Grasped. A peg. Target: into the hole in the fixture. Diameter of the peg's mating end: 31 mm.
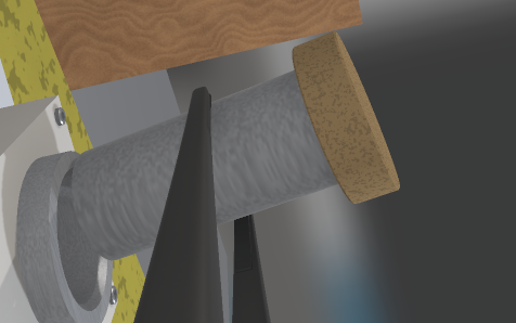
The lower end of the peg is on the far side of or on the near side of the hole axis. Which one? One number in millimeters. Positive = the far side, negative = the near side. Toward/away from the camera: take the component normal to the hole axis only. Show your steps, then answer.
Tip at (102, 203), hole at (84, 236)
Gap along the axis ≈ 4.9 mm
Pushed straight in, it lands at (86, 207)
Its miss has a component of 6.2 px to the far side
Scale that way ≈ 1.25 px/mm
Offset = 6.2 / 1.25 = 5.0 mm
Answer: 5.0

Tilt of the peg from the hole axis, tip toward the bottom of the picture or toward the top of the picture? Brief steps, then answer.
Tip at (102, 203)
50 mm back along its center line: (264, 144)
If it were straight, that would be at (275, 167)
The difference has a component of 23.0 px toward the top of the picture
At about 3.81 px/mm, that's 23.0 / 3.81 = 6.0 mm
Its back end leans asin(6.0 / 50) = 7° that way, so its tip points toward the bottom of the picture
Answer: down

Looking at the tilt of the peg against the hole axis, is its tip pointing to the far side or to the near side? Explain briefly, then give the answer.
If it were straight, the peg would be seen about 72° from end-on
It's seen about 63° from end-on
Its back end leans 72 - 63 = 9° to the near side, so its tip points to the far side
Answer: far side

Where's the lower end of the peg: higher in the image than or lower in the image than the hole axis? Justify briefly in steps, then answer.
Tip at (102, 203), hole at (84, 236)
Gap along the axis ≈ 4.9 mm
Pushed straight in, it lands at (86, 207)
Its miss has a component of 28.2 px toward the top of the picture
Scale that way ≈ 3.76 px/mm
Offset = 28.2 / 3.76 = 7.5 mm
Answer: higher
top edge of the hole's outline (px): (75, 174)
